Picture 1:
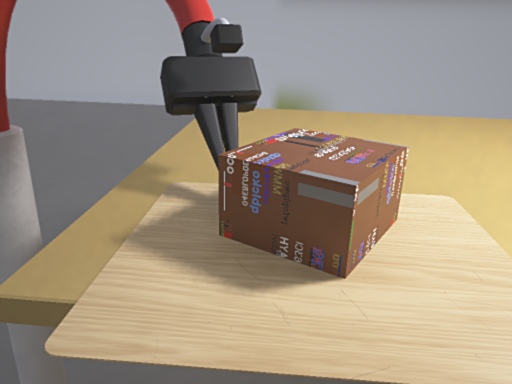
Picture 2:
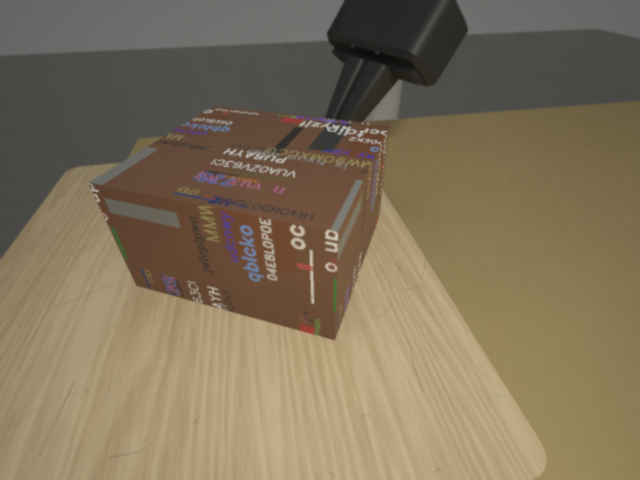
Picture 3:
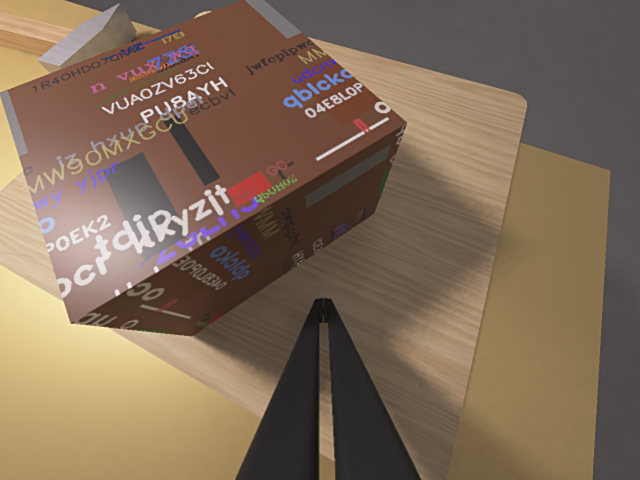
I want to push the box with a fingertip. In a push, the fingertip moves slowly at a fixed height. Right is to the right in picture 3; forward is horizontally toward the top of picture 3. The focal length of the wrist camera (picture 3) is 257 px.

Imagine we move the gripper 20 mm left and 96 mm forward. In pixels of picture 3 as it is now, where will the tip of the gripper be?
[297, 178]

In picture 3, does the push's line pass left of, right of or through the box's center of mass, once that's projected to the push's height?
Right of it

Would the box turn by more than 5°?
Yes

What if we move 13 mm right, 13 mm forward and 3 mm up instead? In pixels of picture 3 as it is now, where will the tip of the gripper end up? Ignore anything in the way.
[343, 279]

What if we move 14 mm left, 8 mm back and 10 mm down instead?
[301, 317]

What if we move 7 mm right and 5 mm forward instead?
[334, 294]

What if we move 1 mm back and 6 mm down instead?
[323, 304]

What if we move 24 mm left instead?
[286, 301]

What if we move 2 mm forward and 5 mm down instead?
[323, 299]
